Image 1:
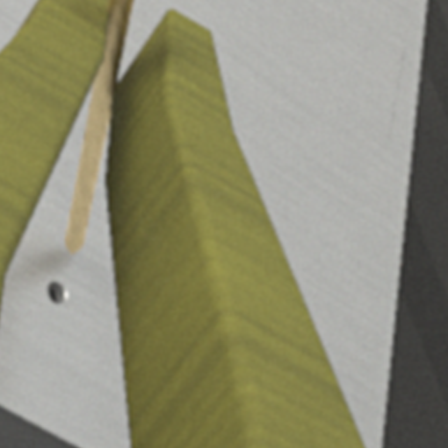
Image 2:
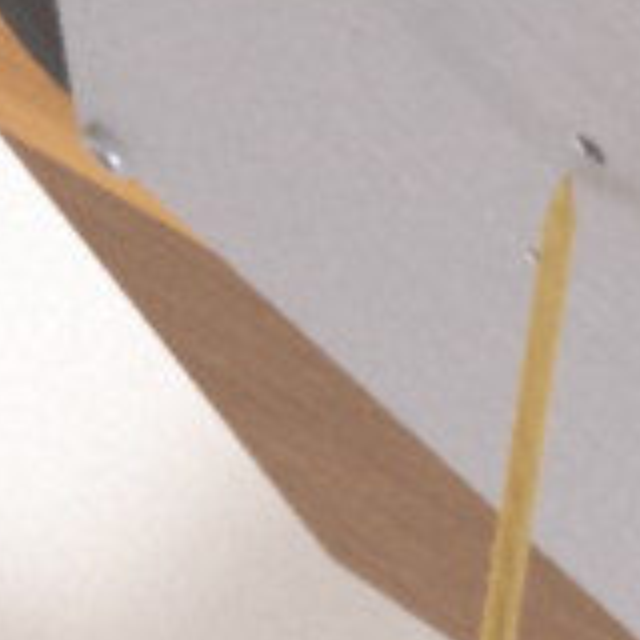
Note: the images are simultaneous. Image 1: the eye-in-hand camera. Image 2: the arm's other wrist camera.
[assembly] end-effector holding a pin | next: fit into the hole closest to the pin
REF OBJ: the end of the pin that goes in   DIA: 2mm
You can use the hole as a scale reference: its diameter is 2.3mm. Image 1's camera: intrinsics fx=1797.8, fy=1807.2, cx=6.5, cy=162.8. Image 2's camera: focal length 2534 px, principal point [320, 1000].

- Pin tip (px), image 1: [72, 253]
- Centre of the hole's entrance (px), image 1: [57, 292]
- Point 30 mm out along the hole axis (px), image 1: [259, 196]
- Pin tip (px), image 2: [567, 172]
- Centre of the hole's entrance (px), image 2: [589, 149]
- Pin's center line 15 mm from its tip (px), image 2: [532, 405]
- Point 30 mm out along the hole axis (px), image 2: [249, 523]
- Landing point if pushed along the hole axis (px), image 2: [570, 169]
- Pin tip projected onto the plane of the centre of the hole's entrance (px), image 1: [70, 254]

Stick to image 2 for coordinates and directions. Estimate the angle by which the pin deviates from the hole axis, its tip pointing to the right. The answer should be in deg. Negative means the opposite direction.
-31

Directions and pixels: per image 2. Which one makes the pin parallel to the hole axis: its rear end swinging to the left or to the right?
Left

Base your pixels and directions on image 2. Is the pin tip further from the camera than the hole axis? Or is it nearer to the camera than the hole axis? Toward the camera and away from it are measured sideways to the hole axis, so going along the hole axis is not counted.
Further

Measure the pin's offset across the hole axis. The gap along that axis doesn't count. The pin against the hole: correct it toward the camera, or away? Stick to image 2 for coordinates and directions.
toward the camera

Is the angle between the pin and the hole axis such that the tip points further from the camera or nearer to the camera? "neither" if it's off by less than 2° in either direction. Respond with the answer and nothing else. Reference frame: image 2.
Further
